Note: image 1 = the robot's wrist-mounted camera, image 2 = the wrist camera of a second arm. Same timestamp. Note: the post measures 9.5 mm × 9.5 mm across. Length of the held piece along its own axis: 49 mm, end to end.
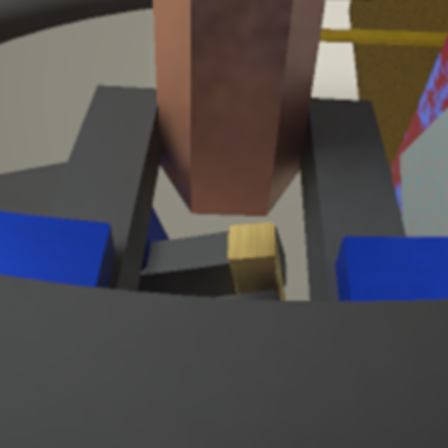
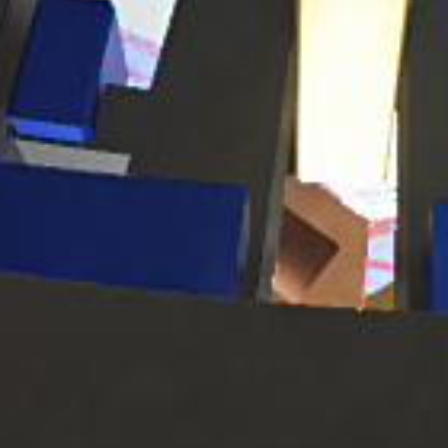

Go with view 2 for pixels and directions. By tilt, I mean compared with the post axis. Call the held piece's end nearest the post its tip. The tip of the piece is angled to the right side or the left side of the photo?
It is angled to the right side.

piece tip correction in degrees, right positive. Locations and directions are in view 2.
-4

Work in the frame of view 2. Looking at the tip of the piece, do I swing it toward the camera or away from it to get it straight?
Away

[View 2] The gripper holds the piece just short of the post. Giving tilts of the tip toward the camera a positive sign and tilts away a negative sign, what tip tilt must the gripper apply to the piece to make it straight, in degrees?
-12°

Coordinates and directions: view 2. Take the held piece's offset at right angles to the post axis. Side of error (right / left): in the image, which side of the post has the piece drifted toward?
Left

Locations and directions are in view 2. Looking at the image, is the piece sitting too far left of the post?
Yes

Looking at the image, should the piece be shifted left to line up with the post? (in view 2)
No
